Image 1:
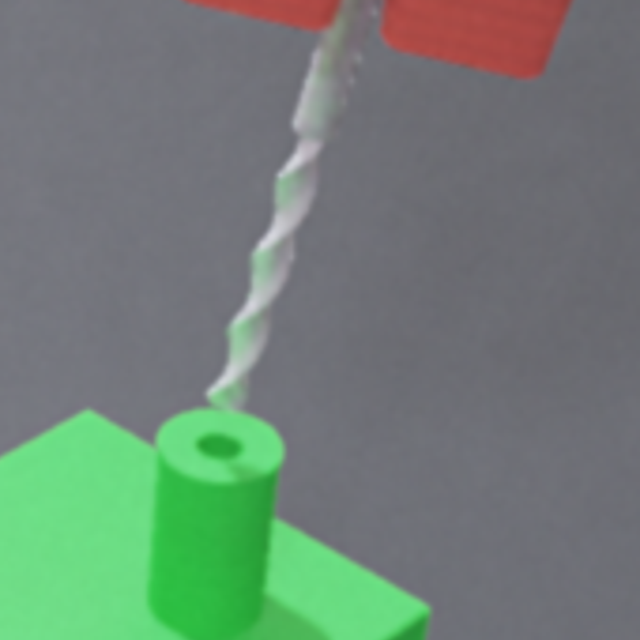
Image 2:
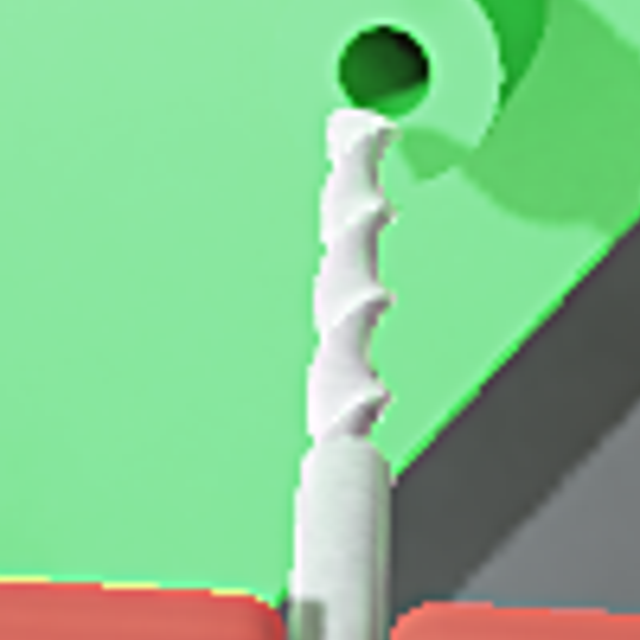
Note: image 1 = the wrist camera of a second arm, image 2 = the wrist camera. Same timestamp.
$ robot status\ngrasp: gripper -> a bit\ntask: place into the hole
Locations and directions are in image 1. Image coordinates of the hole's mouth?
(219, 445)
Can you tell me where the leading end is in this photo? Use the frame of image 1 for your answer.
(225, 403)
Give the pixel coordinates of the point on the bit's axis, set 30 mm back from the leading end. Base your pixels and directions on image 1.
(316, 122)
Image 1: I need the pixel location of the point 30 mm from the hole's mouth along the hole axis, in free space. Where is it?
(250, 122)
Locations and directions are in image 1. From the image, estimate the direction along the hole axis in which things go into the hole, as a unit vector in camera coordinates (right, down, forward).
[-0.02, 0.84, 0.54]
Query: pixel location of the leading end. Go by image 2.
(365, 126)
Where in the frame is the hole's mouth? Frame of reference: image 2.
(384, 72)
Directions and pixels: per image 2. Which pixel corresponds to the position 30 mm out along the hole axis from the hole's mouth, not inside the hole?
(242, 233)
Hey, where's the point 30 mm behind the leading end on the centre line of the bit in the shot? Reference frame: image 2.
(345, 484)
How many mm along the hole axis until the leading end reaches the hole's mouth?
5.1 mm
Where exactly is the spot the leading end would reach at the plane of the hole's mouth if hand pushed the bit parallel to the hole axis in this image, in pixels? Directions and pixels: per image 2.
(385, 102)
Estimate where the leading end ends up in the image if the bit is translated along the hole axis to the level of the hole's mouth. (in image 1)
(220, 455)
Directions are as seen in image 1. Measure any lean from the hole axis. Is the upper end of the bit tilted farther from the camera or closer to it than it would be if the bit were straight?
closer
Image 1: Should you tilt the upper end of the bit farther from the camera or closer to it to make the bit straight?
farther
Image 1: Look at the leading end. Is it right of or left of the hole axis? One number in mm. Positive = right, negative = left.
0.1
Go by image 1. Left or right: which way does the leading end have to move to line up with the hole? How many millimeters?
Left, 0.1 mm
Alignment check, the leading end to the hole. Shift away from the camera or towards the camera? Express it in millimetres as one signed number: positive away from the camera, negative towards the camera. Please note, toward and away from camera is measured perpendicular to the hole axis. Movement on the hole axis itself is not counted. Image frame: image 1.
1.3
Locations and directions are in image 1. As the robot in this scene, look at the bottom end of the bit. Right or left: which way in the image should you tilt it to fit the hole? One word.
right
